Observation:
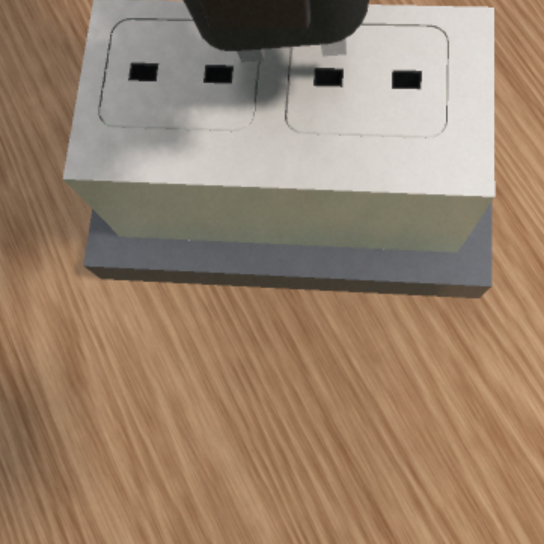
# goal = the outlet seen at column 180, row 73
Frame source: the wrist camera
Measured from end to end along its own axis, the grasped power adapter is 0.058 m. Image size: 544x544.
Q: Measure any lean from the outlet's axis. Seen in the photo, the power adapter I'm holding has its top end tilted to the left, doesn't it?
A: Yes
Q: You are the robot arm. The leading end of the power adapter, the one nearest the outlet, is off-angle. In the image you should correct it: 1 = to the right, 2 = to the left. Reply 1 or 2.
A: 2
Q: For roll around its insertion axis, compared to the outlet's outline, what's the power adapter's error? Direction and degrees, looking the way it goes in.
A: Counterclockwise 2°
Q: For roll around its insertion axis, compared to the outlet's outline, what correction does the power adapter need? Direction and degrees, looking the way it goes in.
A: Clockwise 2°
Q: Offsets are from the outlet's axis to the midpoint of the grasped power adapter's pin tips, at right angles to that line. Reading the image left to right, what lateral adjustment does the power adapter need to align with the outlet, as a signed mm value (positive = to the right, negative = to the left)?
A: -31.7 mm
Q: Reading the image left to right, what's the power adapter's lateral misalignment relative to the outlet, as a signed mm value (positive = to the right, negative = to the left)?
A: +31.7 mm
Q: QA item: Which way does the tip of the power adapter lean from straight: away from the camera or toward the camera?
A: The tip leans 8° away from the camera.
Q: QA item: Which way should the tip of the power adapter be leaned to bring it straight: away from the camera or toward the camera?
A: The tip should be leaned 8° toward the camera.
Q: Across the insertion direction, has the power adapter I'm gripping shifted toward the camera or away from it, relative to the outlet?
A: It has shifted toward the camera.
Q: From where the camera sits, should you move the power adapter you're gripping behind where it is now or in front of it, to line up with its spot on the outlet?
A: Behind
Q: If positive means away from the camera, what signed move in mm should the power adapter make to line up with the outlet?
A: +9.9 mm
